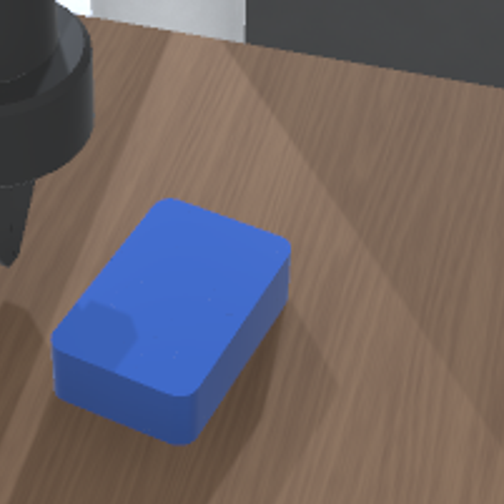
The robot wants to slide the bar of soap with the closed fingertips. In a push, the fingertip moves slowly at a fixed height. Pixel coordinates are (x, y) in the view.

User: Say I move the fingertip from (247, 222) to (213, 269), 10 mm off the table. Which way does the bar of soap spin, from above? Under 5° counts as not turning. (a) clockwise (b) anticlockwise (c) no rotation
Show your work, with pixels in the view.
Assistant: In the view, it goes mostly down.
The center of mass is at (174, 316). Projected to the push's height, it's at (174, 322).
The push's line passes through the center of mass.
Pushing down, through the center of mass, slides it with almost no turn.
Answer: c
